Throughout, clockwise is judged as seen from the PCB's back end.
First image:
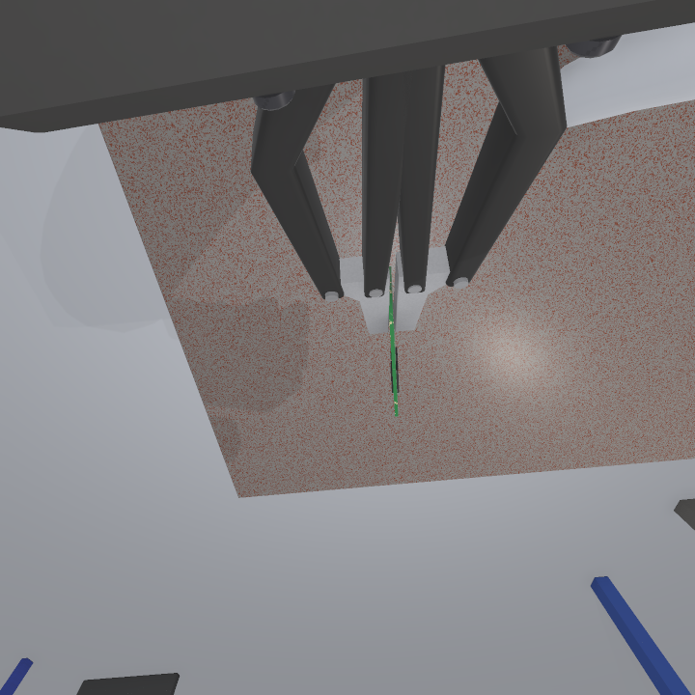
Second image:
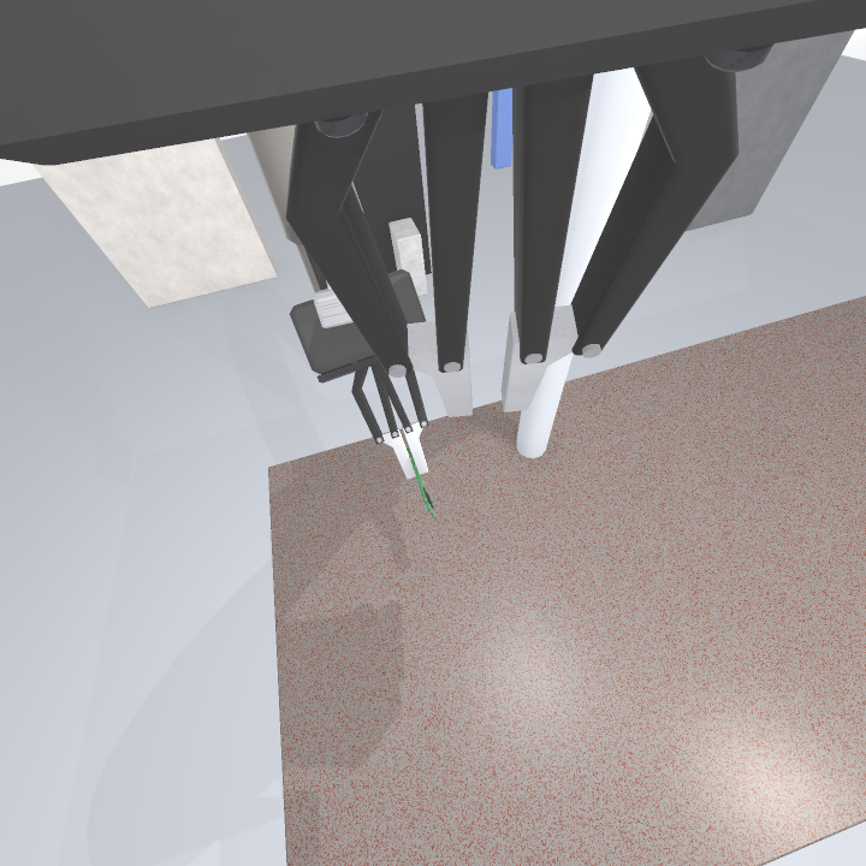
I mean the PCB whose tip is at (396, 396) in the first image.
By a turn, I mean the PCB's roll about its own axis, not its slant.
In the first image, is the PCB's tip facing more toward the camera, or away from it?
Away

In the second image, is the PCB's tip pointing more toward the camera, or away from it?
Toward

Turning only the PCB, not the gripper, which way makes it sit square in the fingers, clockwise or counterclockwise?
Counterclockwise
